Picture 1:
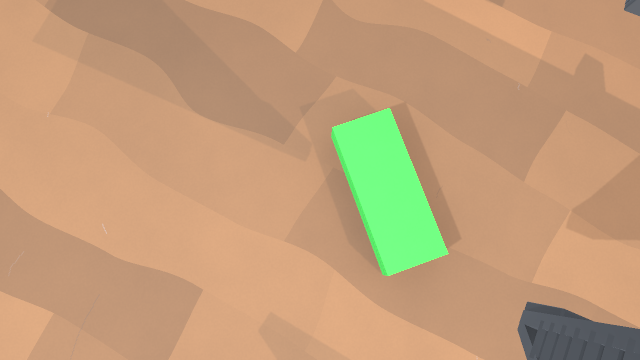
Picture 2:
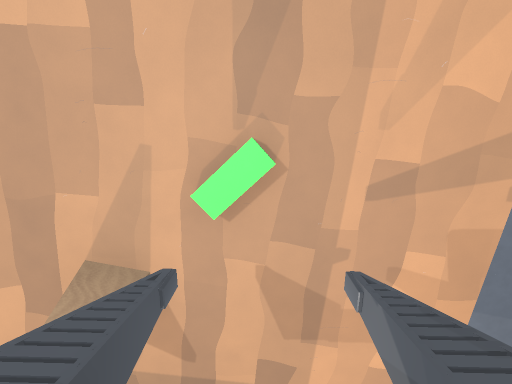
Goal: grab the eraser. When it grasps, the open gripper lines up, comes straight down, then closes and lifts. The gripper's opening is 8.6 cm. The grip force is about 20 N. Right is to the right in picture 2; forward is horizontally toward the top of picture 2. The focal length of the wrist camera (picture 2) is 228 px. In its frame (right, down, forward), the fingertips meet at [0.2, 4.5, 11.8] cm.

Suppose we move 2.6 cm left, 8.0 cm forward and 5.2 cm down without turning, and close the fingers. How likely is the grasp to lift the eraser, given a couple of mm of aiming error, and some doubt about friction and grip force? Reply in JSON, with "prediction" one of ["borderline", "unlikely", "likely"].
{"prediction": "unlikely"}

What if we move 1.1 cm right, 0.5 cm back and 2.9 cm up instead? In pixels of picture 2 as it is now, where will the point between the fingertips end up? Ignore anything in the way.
[286, 335]

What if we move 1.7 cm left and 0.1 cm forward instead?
[227, 276]
